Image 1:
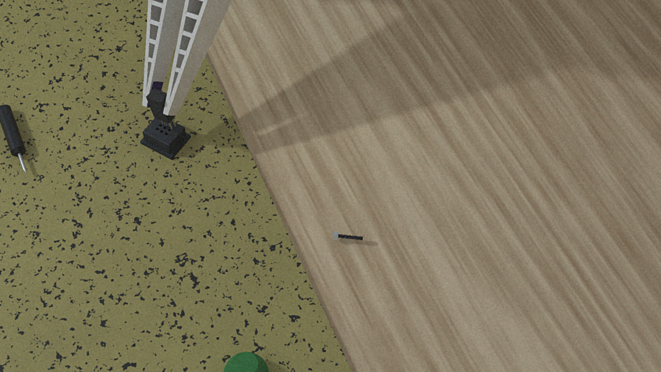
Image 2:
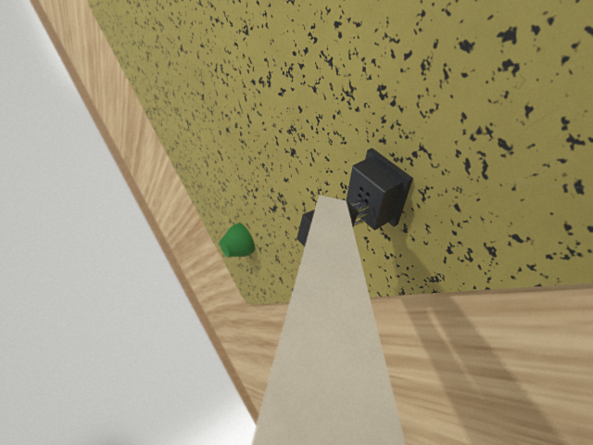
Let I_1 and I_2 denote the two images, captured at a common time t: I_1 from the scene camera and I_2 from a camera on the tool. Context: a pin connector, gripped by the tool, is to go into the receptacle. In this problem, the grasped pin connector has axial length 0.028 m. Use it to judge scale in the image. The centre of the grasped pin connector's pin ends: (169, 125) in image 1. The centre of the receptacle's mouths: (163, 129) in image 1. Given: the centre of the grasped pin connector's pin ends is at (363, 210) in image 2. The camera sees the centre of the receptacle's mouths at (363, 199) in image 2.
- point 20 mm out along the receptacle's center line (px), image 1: (159, 109)
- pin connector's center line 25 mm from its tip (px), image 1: (158, 98)
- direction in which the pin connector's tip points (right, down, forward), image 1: [0.13, 0.61, 0.78]
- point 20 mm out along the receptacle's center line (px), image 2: (322, 221)
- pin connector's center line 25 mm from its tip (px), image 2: (313, 231)
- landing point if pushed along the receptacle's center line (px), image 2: (367, 208)
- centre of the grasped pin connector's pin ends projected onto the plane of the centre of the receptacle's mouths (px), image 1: (169, 127)
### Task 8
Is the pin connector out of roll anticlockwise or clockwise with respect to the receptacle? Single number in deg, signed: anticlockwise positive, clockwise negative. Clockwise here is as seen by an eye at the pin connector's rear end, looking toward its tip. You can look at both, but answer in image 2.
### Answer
0
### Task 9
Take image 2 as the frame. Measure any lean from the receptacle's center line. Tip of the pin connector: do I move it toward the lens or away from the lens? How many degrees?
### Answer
Toward the lens, 8°
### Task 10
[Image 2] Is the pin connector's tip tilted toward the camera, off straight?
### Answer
No.
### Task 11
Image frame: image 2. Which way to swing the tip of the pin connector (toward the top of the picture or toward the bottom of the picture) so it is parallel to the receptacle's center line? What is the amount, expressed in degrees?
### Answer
up, 5°
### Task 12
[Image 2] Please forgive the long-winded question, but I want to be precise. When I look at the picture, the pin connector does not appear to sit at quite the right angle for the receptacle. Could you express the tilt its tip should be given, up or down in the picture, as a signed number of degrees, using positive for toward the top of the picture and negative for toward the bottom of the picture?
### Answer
+5°
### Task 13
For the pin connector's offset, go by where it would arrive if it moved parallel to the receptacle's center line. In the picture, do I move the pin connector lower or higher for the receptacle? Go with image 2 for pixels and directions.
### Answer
Move it higher in the picture.
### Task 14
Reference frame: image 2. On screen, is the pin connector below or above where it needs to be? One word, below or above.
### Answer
below
